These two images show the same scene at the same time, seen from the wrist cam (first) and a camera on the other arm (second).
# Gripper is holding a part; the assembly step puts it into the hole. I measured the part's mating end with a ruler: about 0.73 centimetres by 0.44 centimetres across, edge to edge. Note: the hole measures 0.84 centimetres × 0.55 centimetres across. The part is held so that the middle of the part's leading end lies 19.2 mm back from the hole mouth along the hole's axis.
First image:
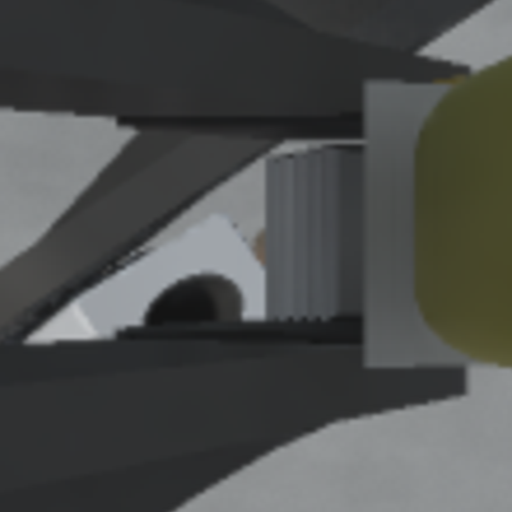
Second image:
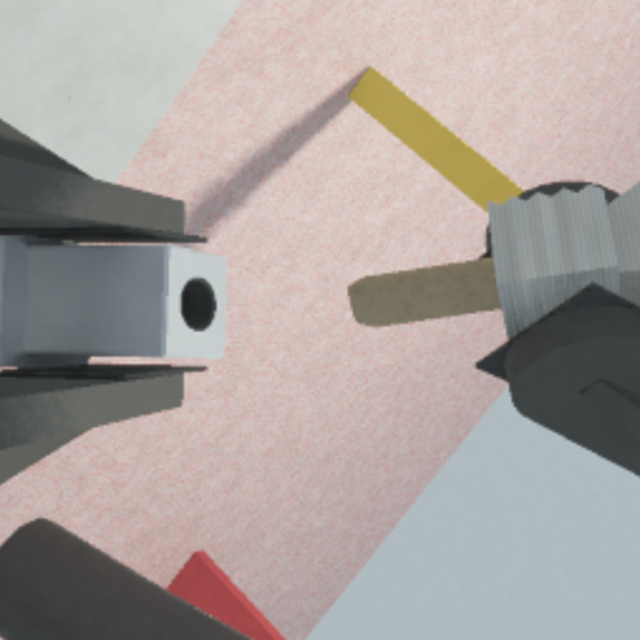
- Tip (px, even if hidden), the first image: (294, 247)
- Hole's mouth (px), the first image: (193, 315)
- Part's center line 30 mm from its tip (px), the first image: (451, 231)
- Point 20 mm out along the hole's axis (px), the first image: (280, 256)
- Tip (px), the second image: (353, 304)
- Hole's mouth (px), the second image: (198, 304)
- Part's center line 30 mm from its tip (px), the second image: (629, 263)
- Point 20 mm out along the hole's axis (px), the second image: (365, 305)
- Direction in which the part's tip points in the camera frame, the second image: [-0.99, 0.15, 0.08]
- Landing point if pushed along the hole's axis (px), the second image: (191, 303)
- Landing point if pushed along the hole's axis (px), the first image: (210, 305)
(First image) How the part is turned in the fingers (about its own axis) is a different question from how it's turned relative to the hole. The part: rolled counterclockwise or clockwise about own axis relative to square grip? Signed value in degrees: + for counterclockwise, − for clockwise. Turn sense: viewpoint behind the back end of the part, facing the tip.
0
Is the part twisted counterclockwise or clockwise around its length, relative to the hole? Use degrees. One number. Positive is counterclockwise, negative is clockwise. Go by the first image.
-32
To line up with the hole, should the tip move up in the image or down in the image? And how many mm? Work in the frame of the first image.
Down, 1.1 mm
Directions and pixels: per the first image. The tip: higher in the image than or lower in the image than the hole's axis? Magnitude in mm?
Higher, 1.1 mm
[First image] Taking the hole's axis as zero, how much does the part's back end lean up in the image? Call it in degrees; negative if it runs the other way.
-12
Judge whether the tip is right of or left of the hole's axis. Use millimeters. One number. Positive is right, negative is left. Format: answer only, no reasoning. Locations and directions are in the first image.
1.2
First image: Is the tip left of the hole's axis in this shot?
No
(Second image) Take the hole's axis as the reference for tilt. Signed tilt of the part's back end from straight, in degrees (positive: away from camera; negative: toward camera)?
+9°
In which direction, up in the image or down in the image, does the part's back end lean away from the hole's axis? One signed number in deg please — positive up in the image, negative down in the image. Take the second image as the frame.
9
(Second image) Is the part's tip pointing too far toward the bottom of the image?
Yes
